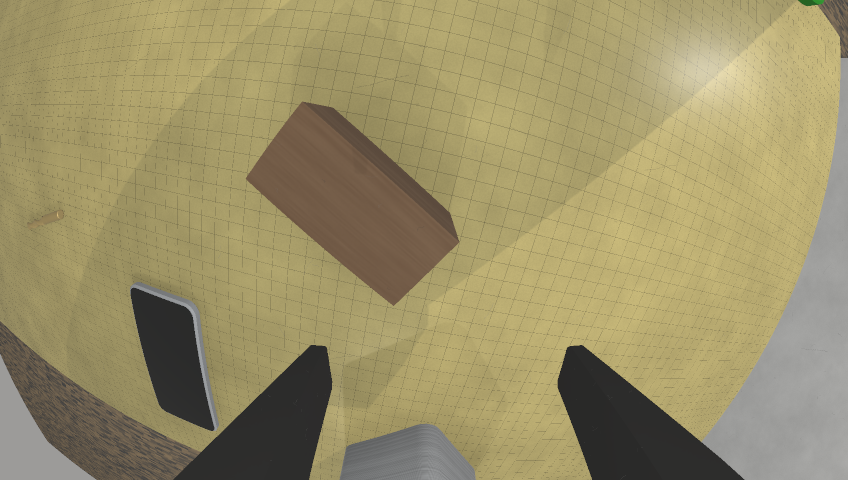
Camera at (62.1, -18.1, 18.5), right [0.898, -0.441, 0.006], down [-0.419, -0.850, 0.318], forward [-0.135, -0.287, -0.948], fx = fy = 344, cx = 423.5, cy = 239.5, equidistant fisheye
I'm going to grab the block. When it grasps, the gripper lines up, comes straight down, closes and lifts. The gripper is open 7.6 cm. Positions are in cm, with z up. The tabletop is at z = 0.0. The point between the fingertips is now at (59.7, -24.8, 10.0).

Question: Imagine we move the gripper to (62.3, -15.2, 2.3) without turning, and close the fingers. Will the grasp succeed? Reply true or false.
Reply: false
